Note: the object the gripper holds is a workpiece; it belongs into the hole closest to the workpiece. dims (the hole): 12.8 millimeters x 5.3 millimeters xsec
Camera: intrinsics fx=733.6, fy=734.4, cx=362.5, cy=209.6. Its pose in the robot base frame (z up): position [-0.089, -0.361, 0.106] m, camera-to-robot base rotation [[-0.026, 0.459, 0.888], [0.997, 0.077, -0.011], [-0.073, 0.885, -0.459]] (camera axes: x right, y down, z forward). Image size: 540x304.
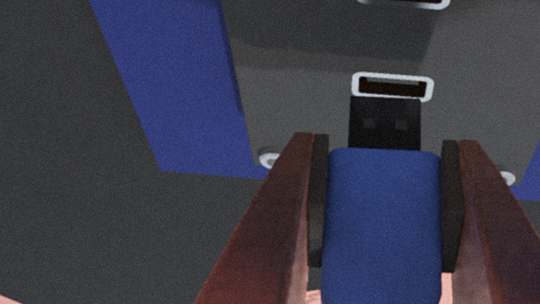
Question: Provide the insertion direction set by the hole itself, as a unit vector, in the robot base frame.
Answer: [0.00, 0.00, -1.00]

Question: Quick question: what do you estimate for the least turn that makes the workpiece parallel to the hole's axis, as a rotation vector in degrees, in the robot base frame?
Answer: [2, 0, 0]

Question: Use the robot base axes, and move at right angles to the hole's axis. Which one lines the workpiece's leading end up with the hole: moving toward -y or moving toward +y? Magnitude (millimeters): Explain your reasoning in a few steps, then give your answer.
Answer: Move to the right ≈ 1.1 mm, along [-0.02, 1.00, 0.00]
Move further from the camera ≈ 8.1 mm, along [1.00, 0.02, 0.00]
y: 1.1 × 1.0 + 8.1 × 0.02 = 1.3 mm
So: 1.3 mm +y

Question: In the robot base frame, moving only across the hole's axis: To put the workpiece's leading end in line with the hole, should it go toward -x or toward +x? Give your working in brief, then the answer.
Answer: Move to the right ≈ 1.1 mm, along [-0.02, 1.00, 0.00]
Move further from the camera ≈ 8.1 mm, along [1.00, 0.02, 0.00]
x: 1.1 × -0.02 + 8.1 × 1.0 = 8.1 mm
So: +x

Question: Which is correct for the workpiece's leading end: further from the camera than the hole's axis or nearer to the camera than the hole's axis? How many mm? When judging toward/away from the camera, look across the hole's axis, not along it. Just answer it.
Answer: 8.1 mm nearer

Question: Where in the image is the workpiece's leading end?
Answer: [384, 103]

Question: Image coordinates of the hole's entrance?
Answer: [392, 87]

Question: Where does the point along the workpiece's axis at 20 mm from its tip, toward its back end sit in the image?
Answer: [382, 206]

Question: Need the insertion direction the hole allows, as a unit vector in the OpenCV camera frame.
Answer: [0.07, -0.89, 0.46]

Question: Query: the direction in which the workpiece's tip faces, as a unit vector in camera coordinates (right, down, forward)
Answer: [0.03, -0.89, 0.46]

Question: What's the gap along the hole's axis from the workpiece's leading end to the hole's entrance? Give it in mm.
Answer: 9.7 mm

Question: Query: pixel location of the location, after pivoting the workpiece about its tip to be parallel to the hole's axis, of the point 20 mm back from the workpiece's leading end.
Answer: [377, 206]

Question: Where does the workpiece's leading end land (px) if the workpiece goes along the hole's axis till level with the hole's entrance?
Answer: [388, 59]
